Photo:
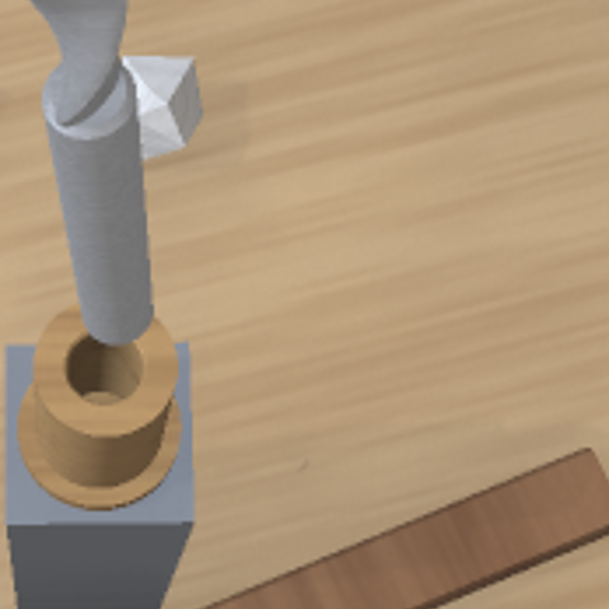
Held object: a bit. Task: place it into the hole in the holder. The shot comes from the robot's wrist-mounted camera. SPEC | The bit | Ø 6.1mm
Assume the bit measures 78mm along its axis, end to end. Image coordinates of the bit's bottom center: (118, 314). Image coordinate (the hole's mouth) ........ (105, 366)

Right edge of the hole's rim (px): (143, 370)
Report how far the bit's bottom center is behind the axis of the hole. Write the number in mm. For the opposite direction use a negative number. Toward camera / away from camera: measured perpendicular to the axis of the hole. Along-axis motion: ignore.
-2
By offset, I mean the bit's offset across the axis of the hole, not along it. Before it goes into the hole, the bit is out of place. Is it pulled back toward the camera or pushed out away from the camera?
Pulled back
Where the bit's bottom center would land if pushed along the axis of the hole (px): (109, 386)
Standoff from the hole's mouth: 19 mm
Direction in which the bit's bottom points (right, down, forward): [0.11, 0.23, 0.97]
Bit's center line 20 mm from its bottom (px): (103, 203)
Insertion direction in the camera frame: [0.02, 0.18, 0.98]
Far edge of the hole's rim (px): (109, 330)
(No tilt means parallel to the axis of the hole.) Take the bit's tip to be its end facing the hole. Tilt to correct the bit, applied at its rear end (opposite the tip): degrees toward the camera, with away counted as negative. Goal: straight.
2°
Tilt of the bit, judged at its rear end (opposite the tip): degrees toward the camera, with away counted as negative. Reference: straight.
-2°
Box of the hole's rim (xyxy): [67, 330, 143, 402]
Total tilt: 6 degrees
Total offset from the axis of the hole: 2 mm
